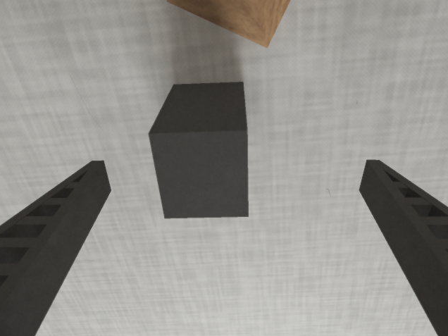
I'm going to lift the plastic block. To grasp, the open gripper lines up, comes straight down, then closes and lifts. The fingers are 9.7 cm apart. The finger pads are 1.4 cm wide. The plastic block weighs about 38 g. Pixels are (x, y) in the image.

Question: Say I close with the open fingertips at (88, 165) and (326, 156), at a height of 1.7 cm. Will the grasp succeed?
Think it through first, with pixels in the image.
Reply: Way in: clear.
The fingers overlap it by 2.8 cm from their tips.
Width at the pads: 2.8 cm
Once gripped, the pads press on it head-on.
Weight: about 38 g
Center of mass: (207, 144), 1.3 cm horizontally from the middle of where it's gripped
The pads can hold that.
Answer: Yes
